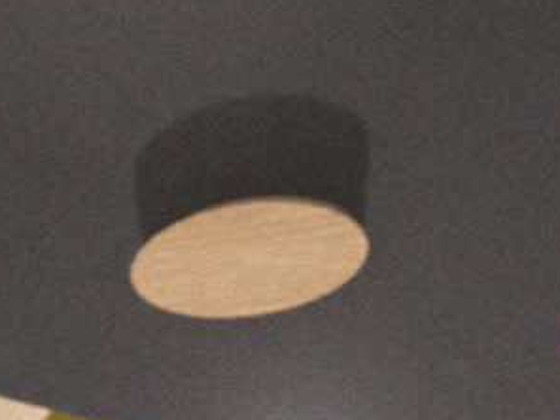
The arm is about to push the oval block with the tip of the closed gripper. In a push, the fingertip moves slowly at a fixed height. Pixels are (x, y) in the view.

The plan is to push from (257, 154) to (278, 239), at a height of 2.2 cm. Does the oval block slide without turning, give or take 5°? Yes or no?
No
